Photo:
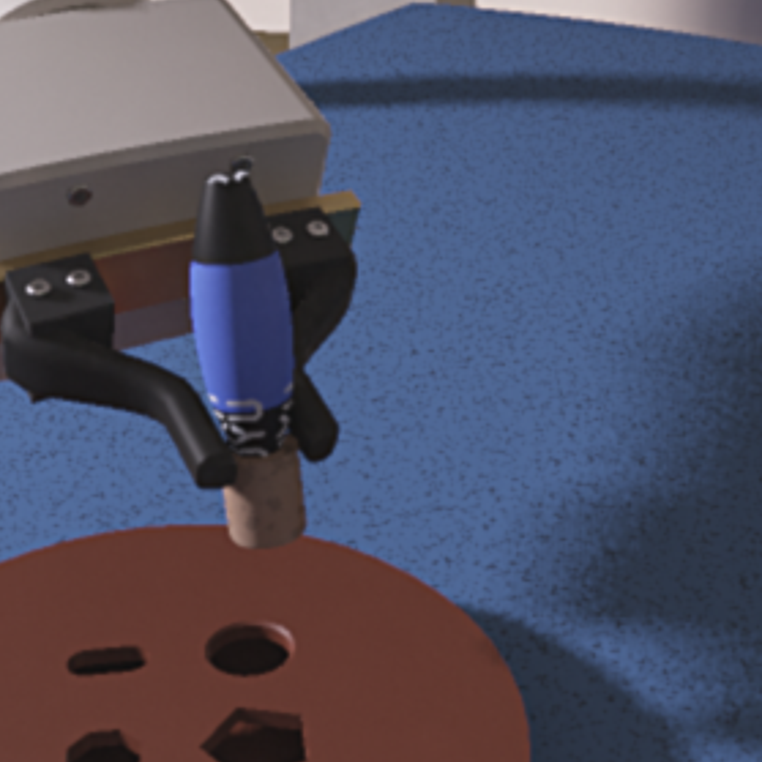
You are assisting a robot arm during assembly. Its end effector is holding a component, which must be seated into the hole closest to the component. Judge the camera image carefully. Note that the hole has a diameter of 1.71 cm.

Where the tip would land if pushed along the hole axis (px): (275, 639)
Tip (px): (268, 530)
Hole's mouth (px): (249, 647)
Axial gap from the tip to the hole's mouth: 26 mm

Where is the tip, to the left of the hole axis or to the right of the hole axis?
Right

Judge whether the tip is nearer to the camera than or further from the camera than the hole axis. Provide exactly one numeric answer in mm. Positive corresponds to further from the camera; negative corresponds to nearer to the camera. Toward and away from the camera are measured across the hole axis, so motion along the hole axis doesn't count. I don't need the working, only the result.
2
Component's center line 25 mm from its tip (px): (253, 411)
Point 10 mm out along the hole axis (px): (246, 608)
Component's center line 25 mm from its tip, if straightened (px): (262, 415)
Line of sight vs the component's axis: 62°

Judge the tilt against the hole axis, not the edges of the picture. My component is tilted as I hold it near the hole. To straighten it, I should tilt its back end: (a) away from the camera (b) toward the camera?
b

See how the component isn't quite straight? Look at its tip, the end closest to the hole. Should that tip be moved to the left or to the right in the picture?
Left

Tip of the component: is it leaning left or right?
Right.
